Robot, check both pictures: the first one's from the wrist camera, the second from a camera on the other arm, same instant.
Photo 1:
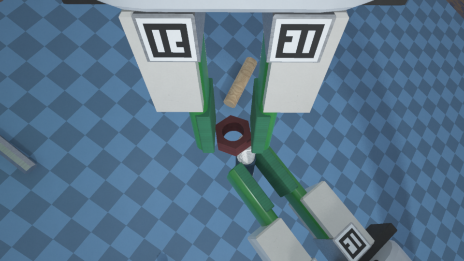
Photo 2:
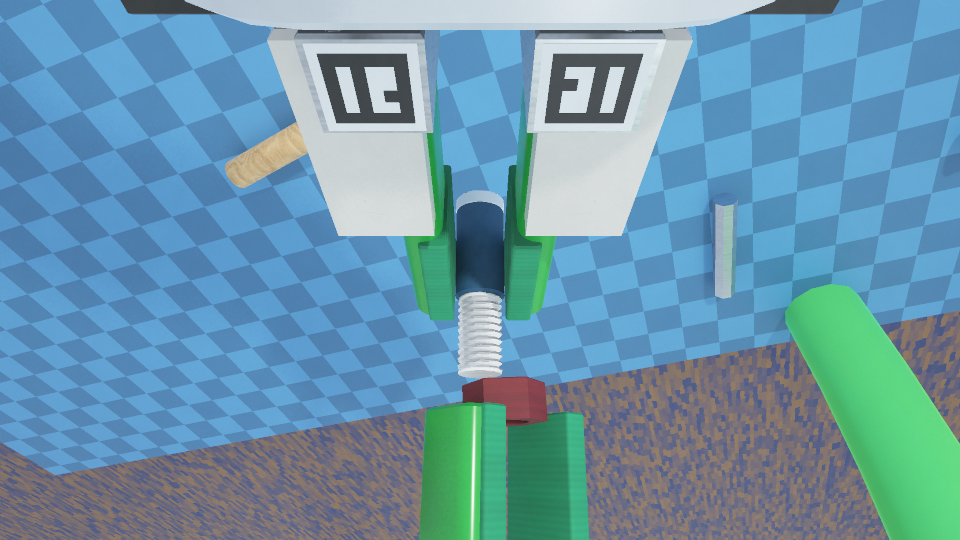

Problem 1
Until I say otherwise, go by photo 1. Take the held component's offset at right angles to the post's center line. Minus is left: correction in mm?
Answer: 8 mm
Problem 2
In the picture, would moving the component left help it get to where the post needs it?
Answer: No
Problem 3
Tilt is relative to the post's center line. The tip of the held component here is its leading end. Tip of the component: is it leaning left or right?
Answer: Right.
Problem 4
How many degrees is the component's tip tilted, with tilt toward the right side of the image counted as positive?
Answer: 2°
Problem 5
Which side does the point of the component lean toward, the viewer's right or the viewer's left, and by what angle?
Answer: The viewer's right, 2°
